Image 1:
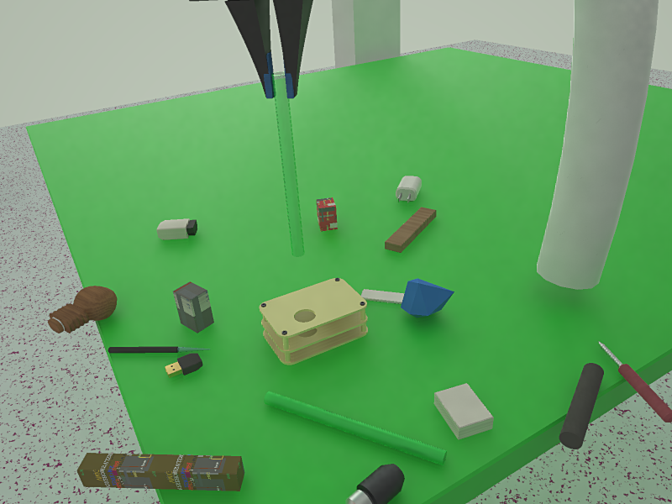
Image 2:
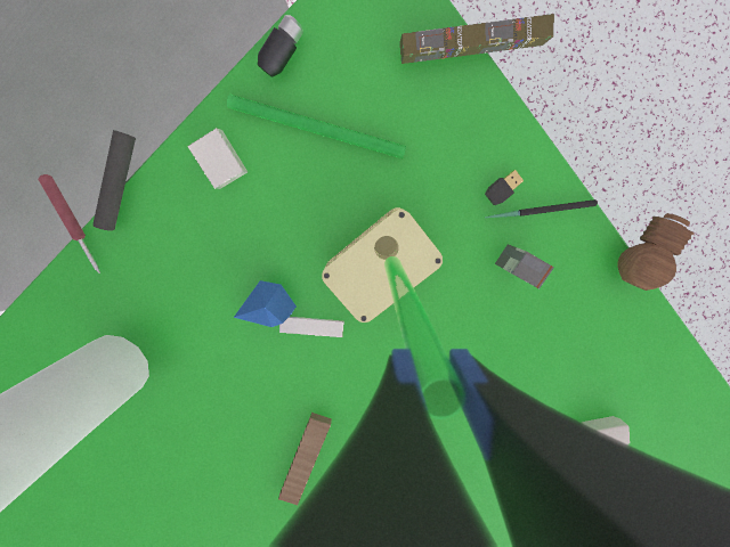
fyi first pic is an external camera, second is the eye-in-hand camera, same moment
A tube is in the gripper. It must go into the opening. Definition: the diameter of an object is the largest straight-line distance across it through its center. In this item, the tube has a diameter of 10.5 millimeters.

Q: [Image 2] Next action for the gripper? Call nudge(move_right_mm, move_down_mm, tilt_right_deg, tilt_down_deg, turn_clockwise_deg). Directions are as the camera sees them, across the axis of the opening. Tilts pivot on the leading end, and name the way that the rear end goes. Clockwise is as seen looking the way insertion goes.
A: nudge(0.0, 0.0, 0, 0, 0)
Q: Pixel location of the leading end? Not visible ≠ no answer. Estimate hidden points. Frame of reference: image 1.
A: (298, 253)
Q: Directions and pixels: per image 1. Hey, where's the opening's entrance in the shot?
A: (304, 315)
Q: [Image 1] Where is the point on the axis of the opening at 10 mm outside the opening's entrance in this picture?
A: (303, 306)
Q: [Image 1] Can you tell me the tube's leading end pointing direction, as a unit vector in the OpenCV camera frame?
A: [0.06, 0.86, 0.50]
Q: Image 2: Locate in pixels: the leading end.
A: (392, 264)
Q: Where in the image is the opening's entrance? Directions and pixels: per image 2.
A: (386, 248)
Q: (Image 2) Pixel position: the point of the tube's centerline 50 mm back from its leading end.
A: (400, 285)
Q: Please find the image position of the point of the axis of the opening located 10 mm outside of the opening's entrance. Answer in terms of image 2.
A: (387, 250)
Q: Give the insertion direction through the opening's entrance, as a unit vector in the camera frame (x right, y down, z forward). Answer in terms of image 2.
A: [0.00, -0.23, 0.97]
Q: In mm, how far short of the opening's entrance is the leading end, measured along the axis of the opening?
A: 64.4 mm
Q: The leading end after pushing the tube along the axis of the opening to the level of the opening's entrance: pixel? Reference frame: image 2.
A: (386, 248)
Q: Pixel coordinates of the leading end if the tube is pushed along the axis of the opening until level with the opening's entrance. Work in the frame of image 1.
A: (304, 315)
